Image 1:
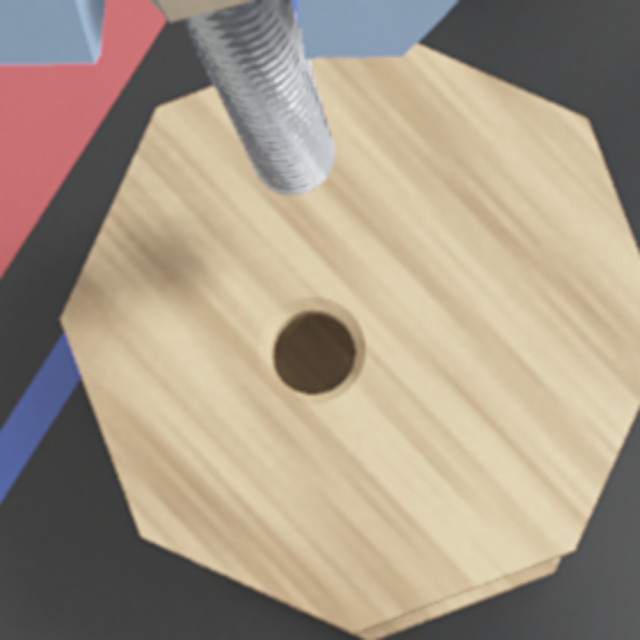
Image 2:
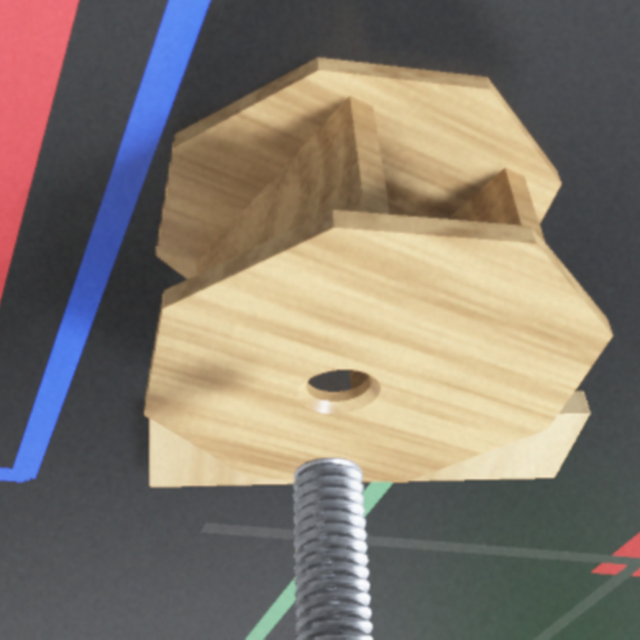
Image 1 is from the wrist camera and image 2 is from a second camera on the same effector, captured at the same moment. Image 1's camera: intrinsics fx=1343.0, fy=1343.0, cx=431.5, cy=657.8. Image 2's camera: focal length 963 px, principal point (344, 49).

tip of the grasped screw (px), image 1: (293, 155)
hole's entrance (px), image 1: (312, 350)
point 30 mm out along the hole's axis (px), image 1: (258, 217)
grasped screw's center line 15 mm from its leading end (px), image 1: (254, 51)
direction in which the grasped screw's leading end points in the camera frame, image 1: [0.05, 0.03, 1.00]
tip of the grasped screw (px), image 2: (327, 472)
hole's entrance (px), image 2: (339, 391)
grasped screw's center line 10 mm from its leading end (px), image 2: (332, 599)
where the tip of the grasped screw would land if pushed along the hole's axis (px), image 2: (317, 337)
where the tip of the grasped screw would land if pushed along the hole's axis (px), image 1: (312, 220)
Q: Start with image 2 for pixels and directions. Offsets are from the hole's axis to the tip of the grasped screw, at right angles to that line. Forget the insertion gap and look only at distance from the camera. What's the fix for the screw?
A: Move it away from the camera.
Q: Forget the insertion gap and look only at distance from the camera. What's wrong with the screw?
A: Too close to the camera.
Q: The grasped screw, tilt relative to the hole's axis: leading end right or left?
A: right
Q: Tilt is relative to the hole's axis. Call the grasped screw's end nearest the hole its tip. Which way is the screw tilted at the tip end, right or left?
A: Right
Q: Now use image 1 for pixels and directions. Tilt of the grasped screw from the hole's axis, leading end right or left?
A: right
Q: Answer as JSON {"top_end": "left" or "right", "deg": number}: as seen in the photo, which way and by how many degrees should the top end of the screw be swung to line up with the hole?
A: {"top_end": "right", "deg": 1.8}
